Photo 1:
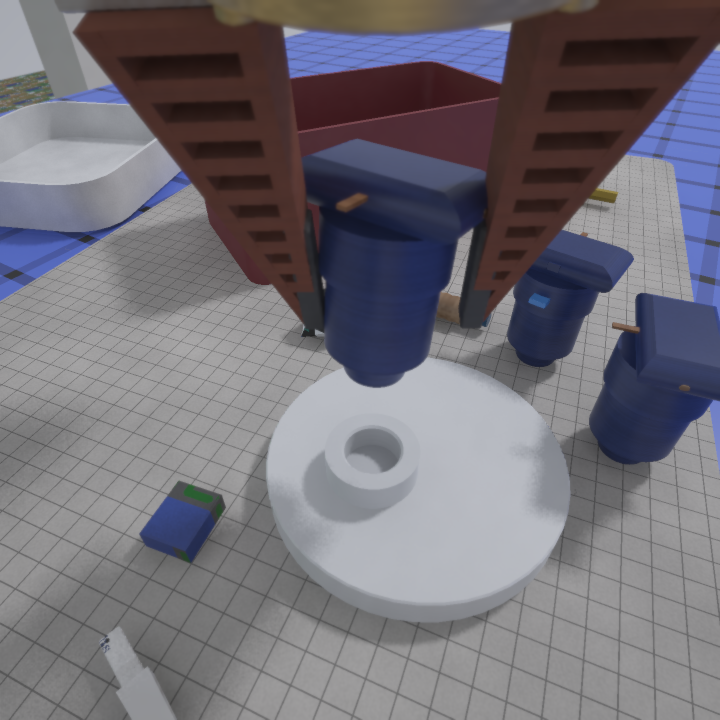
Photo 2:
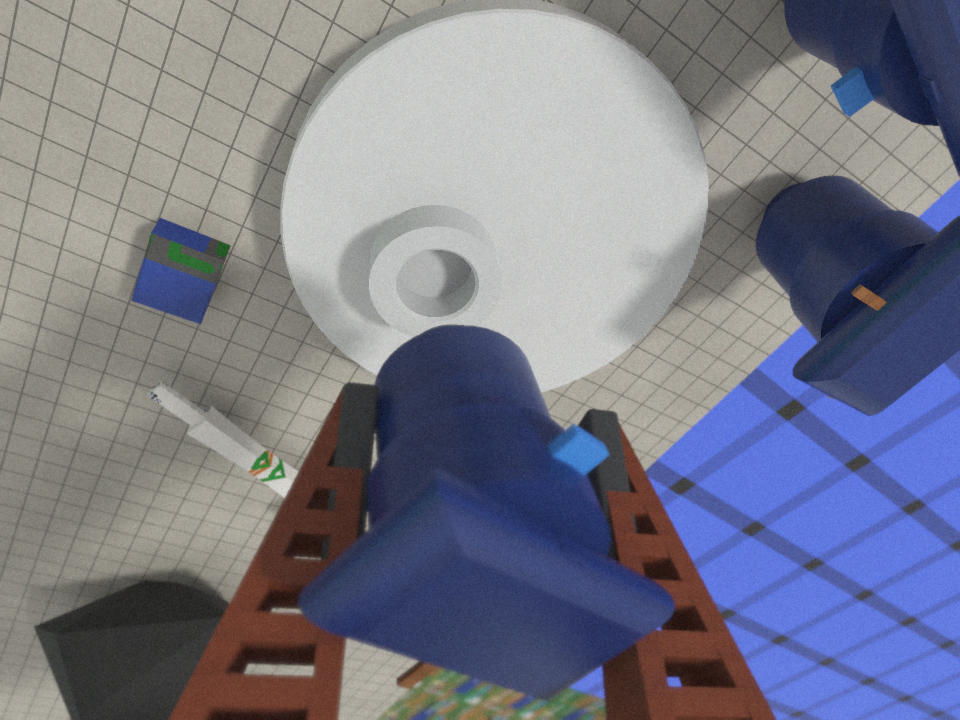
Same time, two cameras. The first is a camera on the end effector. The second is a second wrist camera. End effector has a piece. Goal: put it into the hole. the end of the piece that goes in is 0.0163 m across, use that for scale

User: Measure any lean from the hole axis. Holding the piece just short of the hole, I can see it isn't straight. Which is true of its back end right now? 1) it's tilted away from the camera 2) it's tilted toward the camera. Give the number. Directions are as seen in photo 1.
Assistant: 1
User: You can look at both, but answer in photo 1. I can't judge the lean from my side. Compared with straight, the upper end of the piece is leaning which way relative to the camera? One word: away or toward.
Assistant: away
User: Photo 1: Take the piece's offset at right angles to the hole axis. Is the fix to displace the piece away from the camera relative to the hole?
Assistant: No
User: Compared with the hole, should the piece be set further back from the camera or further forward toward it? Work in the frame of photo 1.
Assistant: Further forward
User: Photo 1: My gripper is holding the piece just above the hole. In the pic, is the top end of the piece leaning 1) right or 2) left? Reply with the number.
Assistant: 1
